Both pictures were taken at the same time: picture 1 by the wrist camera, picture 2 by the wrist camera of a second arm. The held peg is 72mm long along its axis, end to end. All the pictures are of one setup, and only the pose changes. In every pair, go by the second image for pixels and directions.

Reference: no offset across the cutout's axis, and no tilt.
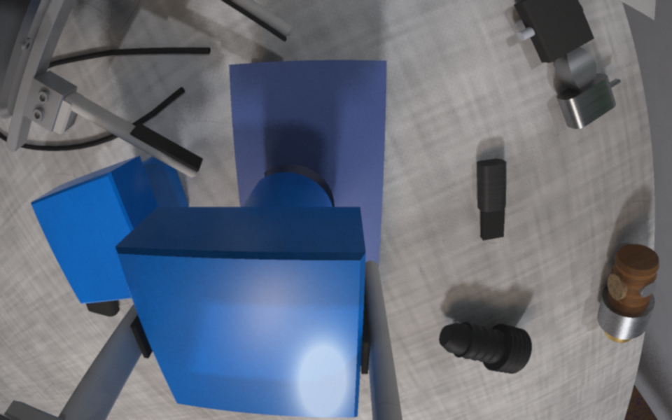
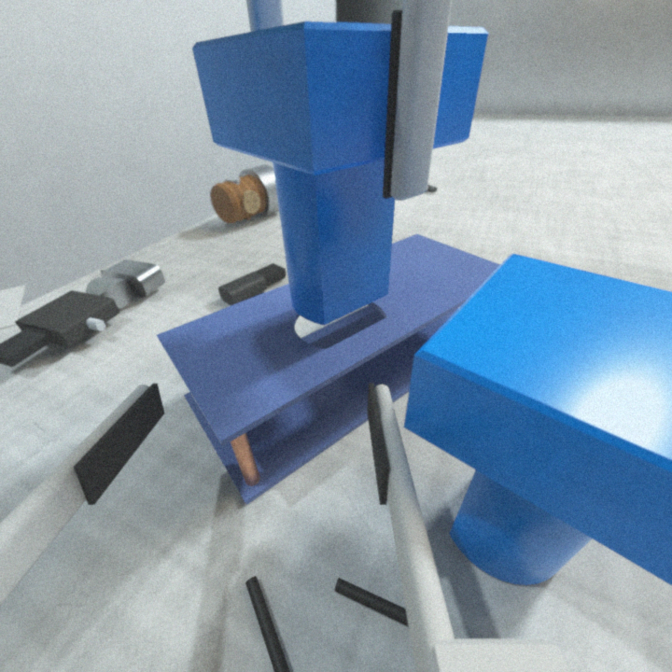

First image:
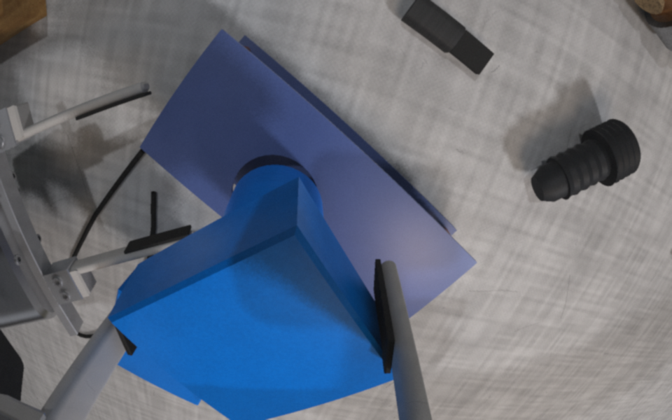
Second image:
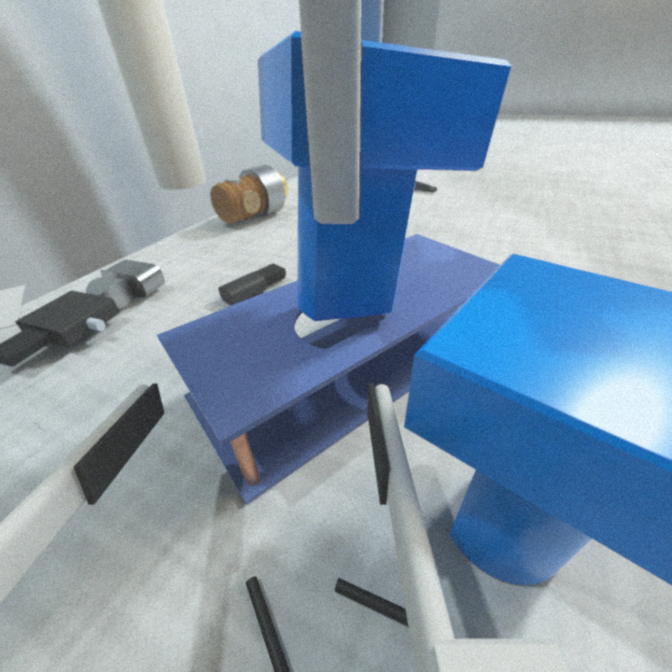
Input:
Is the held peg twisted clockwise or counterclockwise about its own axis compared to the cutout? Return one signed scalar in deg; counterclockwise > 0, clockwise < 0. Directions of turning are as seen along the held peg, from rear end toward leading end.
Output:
-21

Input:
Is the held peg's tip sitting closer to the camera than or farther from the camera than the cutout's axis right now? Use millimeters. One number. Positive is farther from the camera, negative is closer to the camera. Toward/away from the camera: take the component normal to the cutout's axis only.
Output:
+1.6

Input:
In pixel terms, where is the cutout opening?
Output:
[340, 320]

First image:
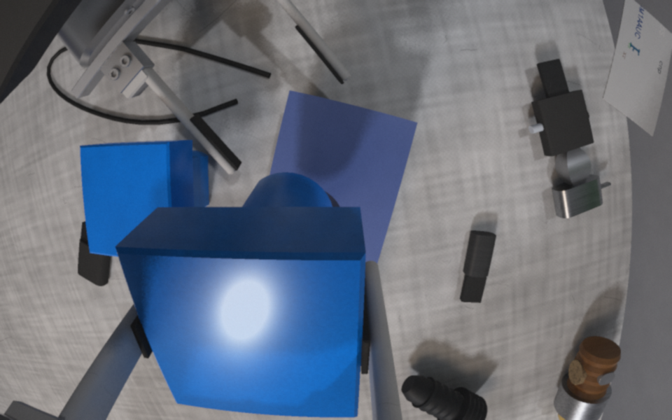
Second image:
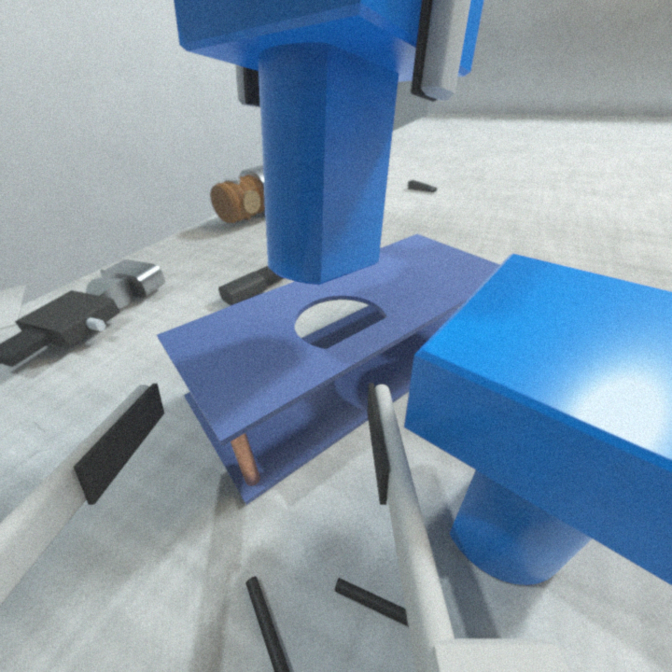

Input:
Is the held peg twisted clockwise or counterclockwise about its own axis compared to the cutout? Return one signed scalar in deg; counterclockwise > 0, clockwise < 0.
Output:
+14

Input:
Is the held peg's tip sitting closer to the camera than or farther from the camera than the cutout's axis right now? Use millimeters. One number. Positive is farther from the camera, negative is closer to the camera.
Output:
-9.8

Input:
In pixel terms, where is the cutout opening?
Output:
[340, 320]

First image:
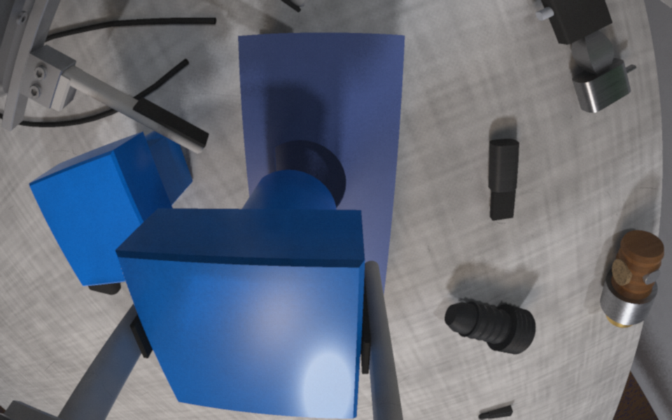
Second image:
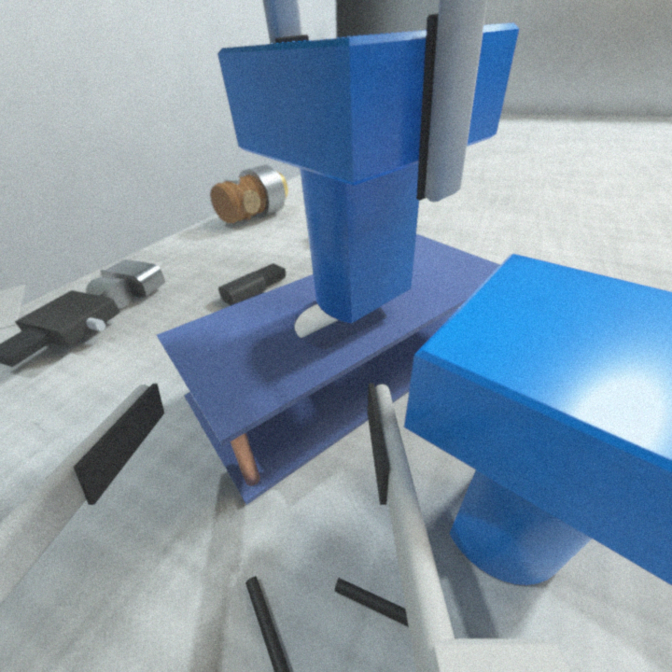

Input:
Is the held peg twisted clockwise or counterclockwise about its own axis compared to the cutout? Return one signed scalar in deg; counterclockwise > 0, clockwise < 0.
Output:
+1

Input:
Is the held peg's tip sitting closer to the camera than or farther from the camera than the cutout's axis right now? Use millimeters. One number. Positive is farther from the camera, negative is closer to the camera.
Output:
+2.8

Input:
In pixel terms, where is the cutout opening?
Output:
[340, 320]

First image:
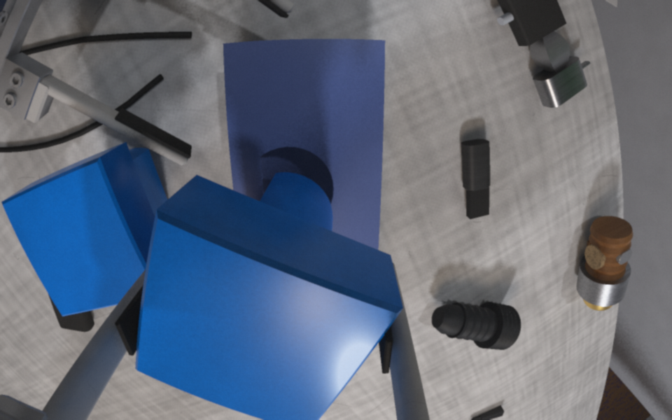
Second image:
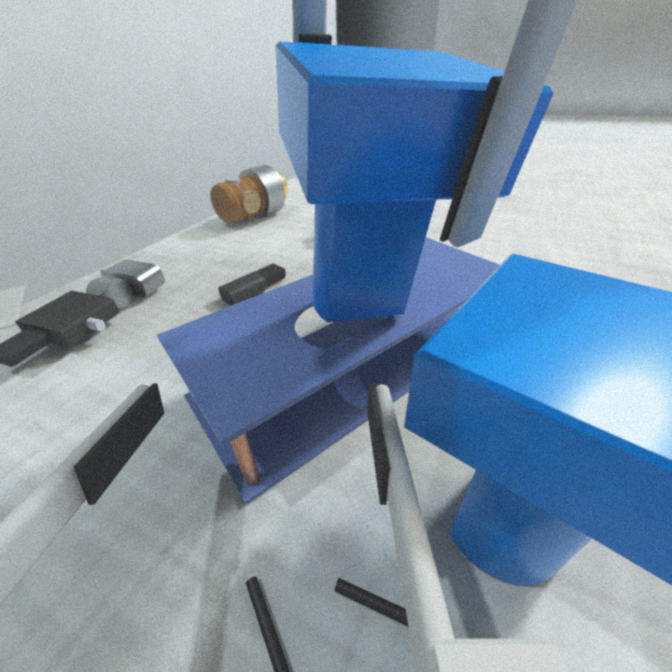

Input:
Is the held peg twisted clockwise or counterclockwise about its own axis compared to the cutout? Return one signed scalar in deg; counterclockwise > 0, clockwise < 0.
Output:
-25

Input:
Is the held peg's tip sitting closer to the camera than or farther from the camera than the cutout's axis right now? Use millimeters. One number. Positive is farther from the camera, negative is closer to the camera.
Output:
+4.1

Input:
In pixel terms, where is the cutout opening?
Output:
[340, 320]

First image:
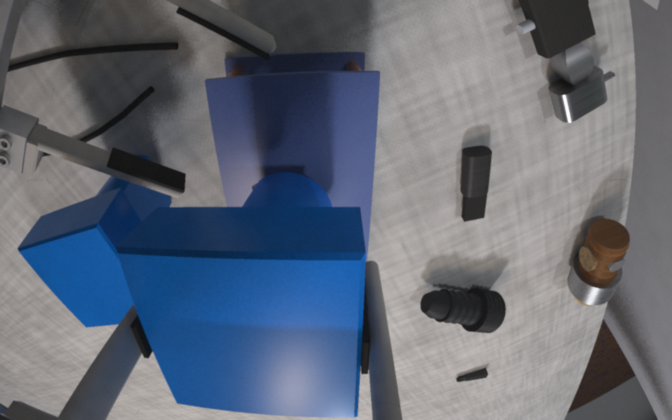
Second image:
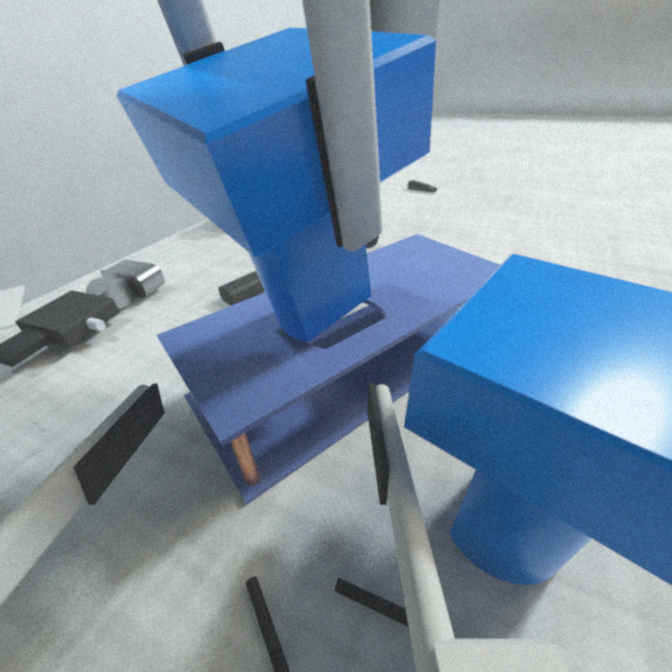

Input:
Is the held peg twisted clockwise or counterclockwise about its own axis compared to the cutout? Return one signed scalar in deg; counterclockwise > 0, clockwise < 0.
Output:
0

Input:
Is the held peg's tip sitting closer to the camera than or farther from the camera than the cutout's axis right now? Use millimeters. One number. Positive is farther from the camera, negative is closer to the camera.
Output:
0.0

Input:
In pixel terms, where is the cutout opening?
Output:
[340, 320]
